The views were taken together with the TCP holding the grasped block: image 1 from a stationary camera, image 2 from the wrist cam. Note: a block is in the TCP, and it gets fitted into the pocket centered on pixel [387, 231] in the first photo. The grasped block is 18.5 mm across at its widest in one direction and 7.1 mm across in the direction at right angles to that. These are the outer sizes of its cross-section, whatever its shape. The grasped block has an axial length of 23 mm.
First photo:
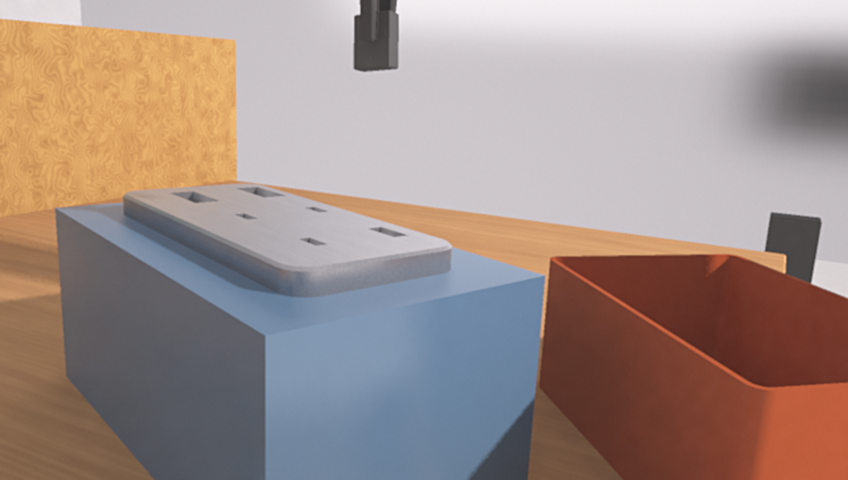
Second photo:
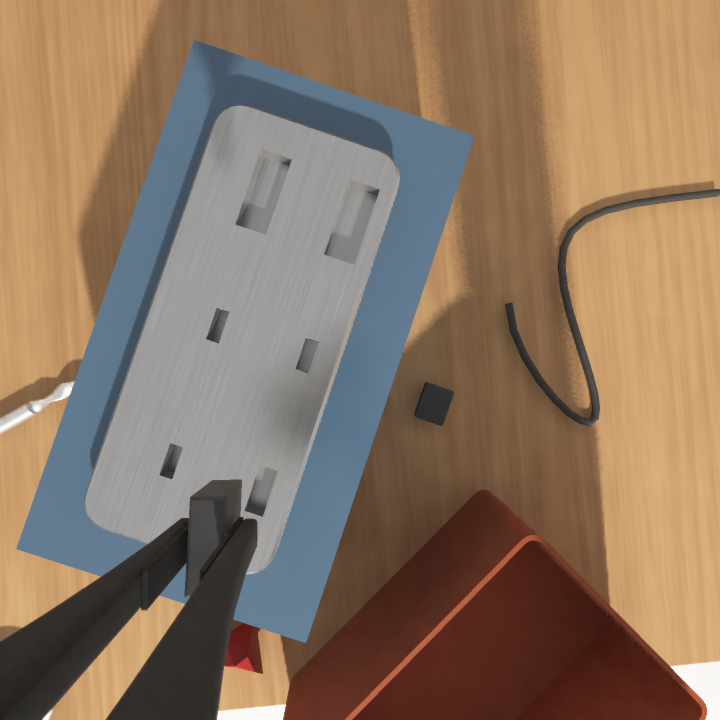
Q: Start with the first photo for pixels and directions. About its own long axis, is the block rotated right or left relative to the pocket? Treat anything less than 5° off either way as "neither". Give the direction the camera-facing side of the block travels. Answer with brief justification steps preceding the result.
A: Across its leading end, its midline runs from (359,71) to (392,68)
Matched to the pocket, that would run from (363,71) to (388,67)
So it's rolled about 17° right
Final answer: Right
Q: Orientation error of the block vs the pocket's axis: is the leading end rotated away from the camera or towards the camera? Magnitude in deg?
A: Towards, 9°
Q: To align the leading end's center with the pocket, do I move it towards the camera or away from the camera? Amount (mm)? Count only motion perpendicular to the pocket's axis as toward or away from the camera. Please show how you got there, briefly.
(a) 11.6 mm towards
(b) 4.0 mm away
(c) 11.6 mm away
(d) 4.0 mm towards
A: The first photo: leading end at (375,69), pocket at (387,231)
The second photo: leading end at (225,518), pocket at (261,490)
Let g be the gap along the axis, d the offset away from the first photo's camera, and s the offset to the right in the first photo
s ≈ -7.4 mm
In the first photo it looks 69.1 mm out along the axis: 0.98 g + 0.21 d = 69.1
In the second photo it looks 9.8 mm out along the axis: 0.33 g - 0.89 d + 0.32 s = 9.8
Solving: g = 68.0 mm, d = 11.6 mm
Final answer: a
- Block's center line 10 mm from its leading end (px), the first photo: (376,45)
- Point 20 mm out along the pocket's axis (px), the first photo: (389,186)
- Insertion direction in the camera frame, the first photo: [-0.05, 0.97, 0.22]
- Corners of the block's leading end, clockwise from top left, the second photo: (215,481), (239,481), (236,554), (211,555)
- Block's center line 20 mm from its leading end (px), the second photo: (209,542)
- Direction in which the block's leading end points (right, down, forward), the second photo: [-0.14, 0.12, 0.98]
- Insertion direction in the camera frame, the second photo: [-0.02, 0.02, 1.00]
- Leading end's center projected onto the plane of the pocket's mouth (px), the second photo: (274,459)
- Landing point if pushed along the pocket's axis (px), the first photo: (370,225)
